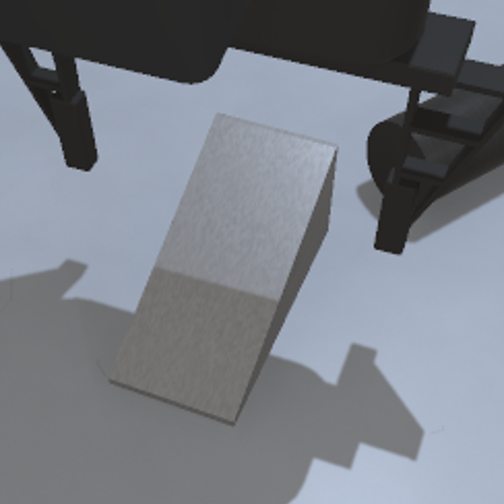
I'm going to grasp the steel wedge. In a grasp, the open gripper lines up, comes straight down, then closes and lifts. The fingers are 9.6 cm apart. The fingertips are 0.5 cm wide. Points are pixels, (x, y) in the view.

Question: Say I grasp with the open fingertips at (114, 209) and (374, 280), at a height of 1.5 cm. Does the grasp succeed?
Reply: Yes.
